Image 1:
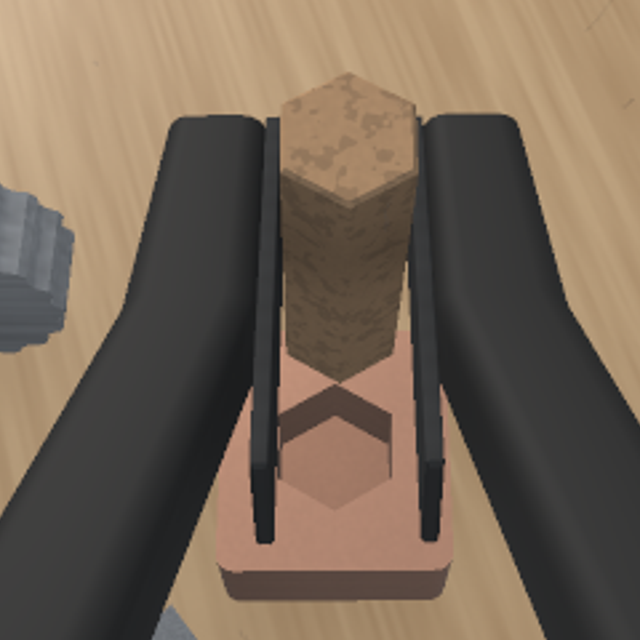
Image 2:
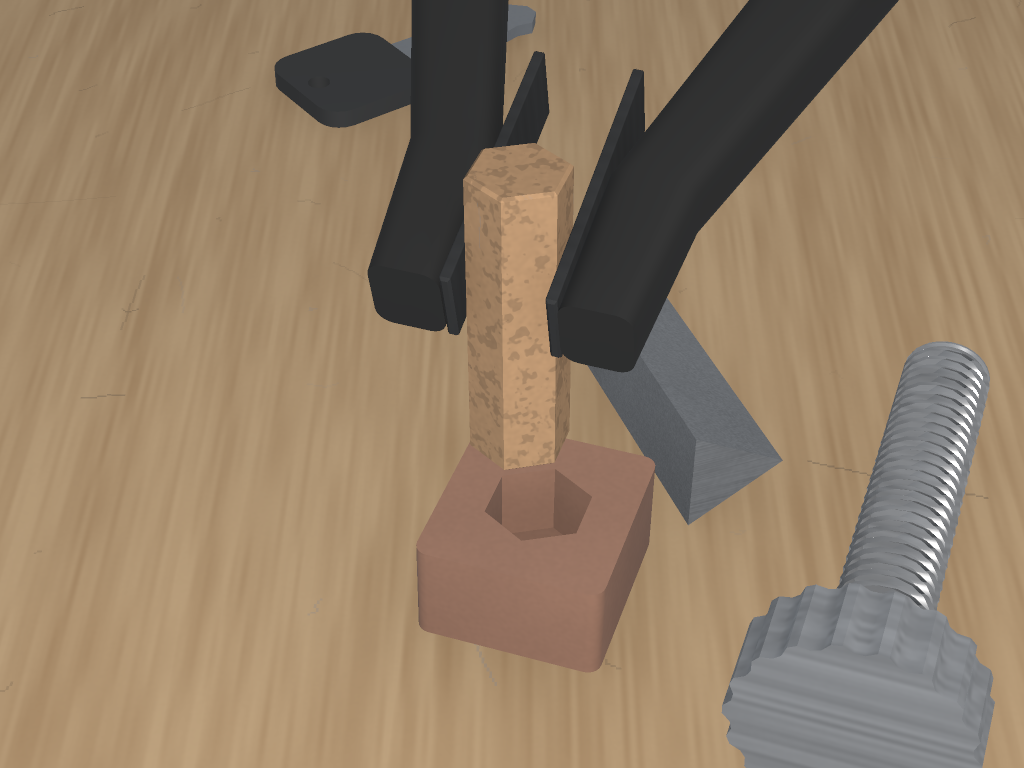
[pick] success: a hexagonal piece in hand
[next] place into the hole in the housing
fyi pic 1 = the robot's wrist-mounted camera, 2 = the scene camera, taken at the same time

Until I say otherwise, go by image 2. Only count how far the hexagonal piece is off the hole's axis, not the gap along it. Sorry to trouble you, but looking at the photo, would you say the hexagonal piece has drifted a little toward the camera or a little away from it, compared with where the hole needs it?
toward
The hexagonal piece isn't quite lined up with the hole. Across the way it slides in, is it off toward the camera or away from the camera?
toward
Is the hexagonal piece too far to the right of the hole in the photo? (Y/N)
N
